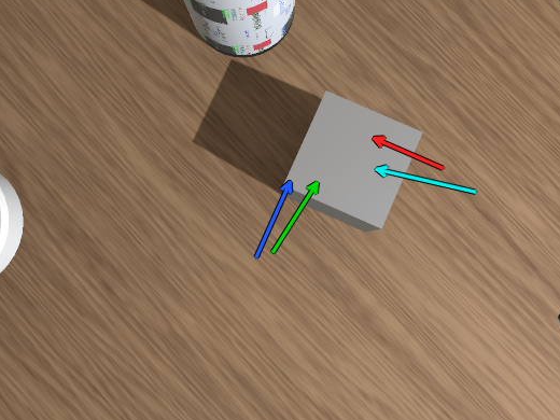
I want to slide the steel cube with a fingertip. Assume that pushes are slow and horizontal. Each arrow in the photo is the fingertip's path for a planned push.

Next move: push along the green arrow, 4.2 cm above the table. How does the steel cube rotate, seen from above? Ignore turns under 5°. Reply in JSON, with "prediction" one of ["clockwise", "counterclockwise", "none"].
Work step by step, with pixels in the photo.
The push goes from (273, 251) to (316, 183).
In the photo, it goes mostly up.
The center of mass is at (347, 167).
The push's line passes left of the center of mass.
Pushing up, left of the center of mass, turns it clockwise.
Answer: {"prediction": "clockwise"}
